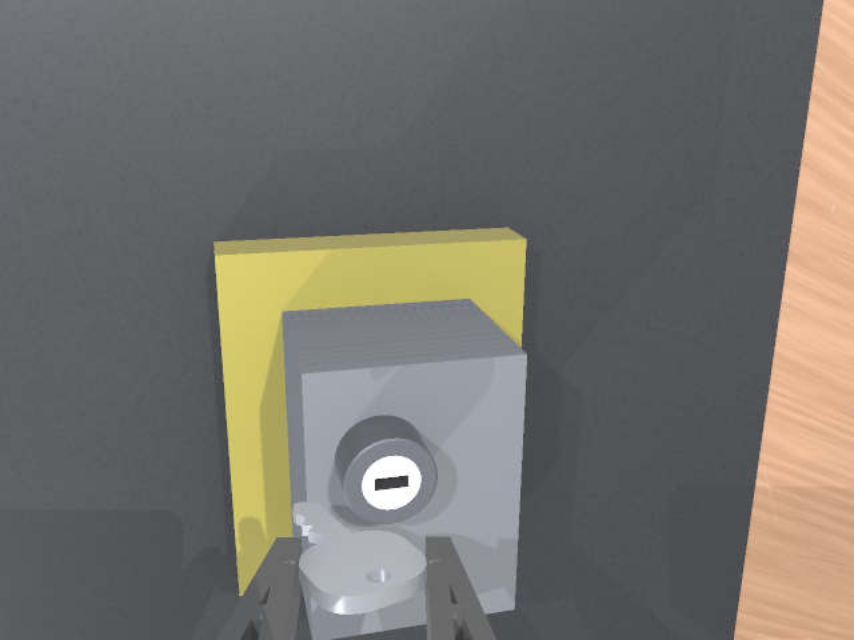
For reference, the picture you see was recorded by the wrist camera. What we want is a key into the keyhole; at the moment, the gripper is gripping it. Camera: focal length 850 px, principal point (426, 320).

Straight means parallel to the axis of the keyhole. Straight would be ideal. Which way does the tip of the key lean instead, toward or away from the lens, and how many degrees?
Away from the lens, 2°
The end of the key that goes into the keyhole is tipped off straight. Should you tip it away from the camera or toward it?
toward
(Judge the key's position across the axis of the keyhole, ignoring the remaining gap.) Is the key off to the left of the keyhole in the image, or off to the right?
It's off to the left.
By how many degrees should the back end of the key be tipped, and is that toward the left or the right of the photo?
17°, toward the left.
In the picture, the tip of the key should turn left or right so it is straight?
right
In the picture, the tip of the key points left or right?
left
